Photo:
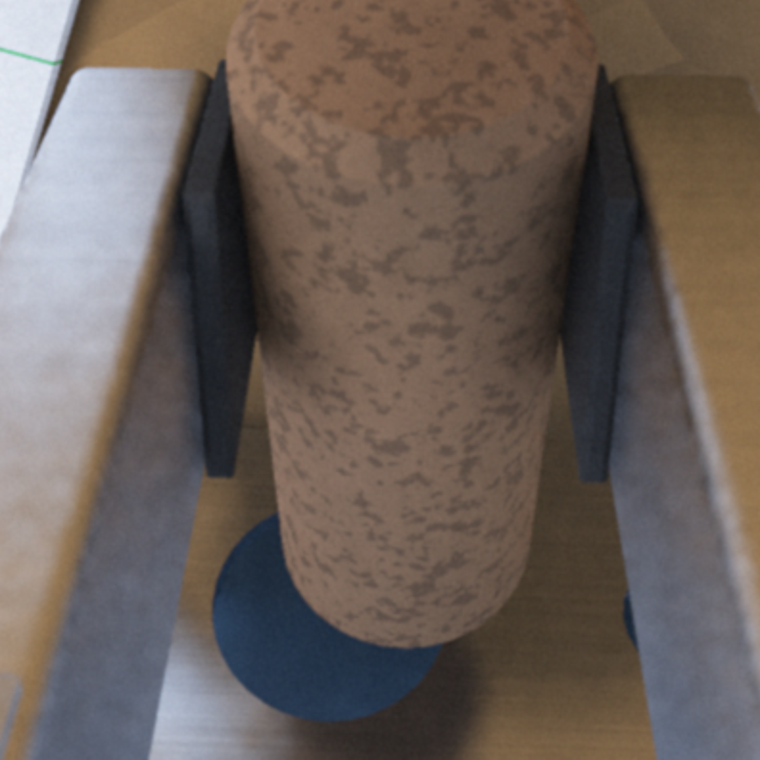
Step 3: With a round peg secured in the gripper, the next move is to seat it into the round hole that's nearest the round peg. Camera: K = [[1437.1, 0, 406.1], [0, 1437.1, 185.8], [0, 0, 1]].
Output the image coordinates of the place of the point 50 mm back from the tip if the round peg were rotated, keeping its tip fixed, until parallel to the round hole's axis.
(450, 200)
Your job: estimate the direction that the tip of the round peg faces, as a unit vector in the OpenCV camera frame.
[-0.01, 0.67, 0.74]
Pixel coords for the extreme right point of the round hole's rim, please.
(447, 615)
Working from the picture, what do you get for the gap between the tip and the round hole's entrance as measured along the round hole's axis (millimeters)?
17.0 mm
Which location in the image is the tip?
(406, 539)
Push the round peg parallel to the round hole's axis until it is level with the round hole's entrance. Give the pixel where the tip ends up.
(395, 617)
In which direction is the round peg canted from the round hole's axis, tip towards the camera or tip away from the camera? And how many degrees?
0 degrees
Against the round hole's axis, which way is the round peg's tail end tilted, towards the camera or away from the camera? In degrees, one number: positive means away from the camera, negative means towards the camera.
0
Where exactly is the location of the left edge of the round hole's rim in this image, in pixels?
(213, 594)
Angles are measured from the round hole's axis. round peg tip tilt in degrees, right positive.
3
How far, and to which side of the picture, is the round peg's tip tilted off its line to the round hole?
3° to the right
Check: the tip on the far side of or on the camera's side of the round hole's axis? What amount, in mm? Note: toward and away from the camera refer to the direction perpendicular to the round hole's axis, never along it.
Camera's side, 0.7 mm
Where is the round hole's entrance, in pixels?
(330, 604)
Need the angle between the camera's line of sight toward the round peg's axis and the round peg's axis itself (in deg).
28 degrees
